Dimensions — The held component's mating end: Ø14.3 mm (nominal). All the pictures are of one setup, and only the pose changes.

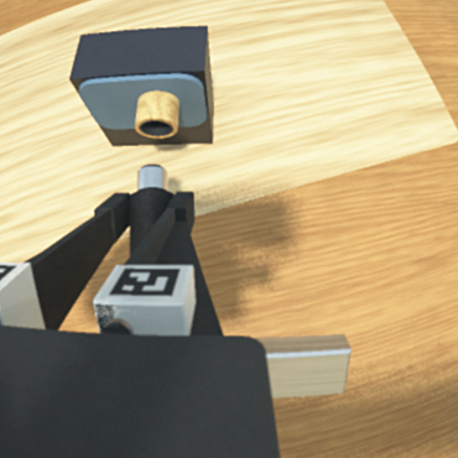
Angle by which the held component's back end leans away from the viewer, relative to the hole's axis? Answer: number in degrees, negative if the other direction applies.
-1.1
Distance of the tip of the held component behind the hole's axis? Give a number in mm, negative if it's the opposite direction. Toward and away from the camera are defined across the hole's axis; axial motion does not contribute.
-3
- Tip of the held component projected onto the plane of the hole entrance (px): (155, 125)

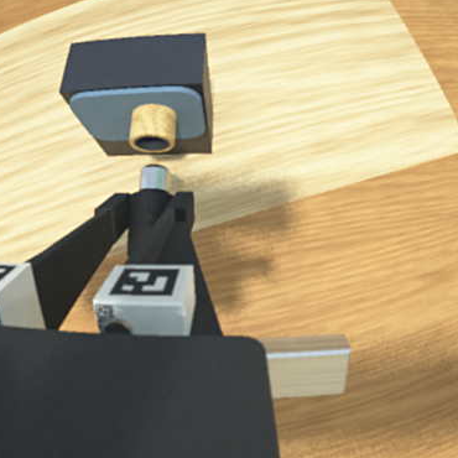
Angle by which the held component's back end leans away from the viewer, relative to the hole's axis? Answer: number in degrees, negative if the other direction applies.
1.3
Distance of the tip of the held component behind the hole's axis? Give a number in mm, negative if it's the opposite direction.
2
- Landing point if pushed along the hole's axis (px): (157, 146)

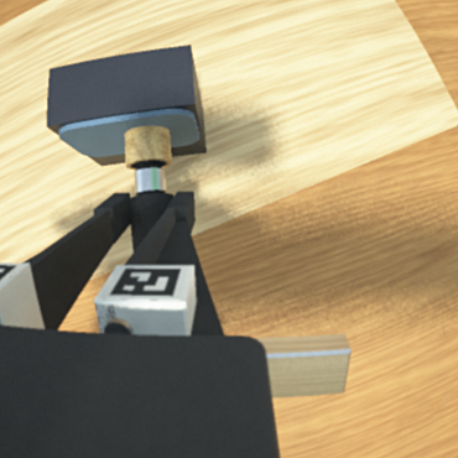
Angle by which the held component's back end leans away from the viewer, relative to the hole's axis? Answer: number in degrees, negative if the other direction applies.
-0.1
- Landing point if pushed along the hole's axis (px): (148, 164)

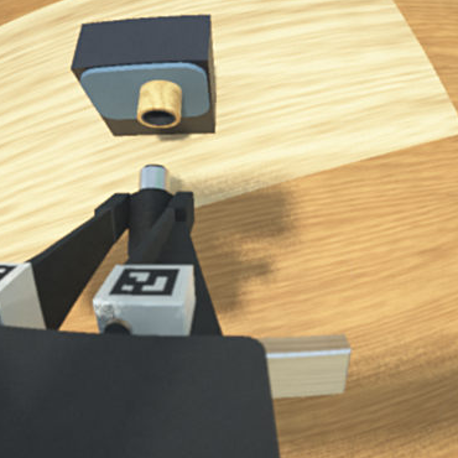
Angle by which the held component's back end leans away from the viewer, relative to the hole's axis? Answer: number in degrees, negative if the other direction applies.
0.0
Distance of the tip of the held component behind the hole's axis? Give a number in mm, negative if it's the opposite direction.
0
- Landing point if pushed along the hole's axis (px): (158, 118)

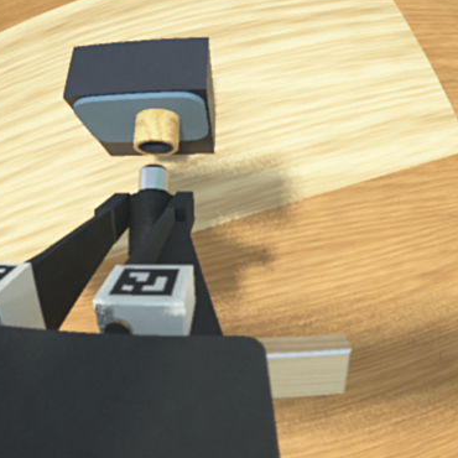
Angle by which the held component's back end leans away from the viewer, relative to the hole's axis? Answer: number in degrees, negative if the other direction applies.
0.0
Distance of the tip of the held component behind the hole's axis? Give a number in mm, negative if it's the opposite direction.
0
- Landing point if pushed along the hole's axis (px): (155, 147)

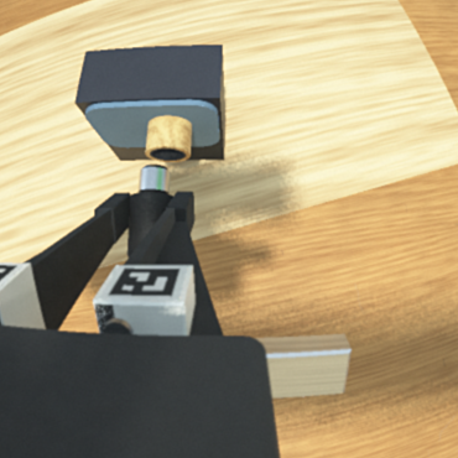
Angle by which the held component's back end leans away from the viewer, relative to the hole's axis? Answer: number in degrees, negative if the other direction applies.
2.1
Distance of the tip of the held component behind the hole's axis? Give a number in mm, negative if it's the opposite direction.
-1
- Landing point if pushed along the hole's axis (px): (156, 153)

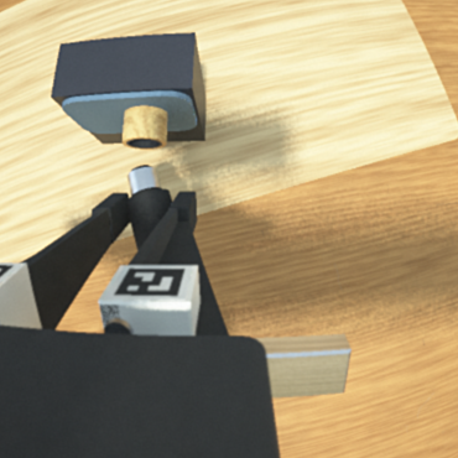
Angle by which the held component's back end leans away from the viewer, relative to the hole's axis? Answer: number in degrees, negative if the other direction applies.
-9.5
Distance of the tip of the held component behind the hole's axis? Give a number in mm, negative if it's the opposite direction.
-2
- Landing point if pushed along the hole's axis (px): (142, 142)

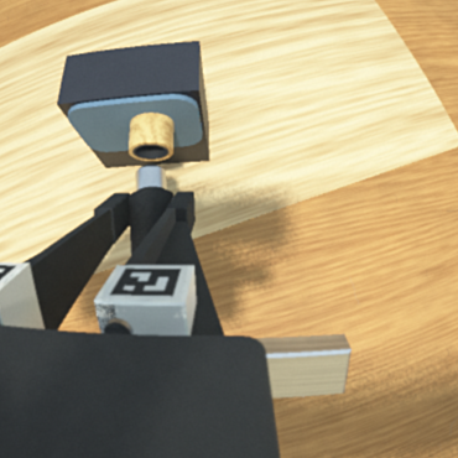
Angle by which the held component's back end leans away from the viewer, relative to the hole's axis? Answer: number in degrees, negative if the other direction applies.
-3.0
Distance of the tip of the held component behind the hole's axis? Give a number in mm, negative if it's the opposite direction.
2
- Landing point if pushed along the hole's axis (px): (150, 153)
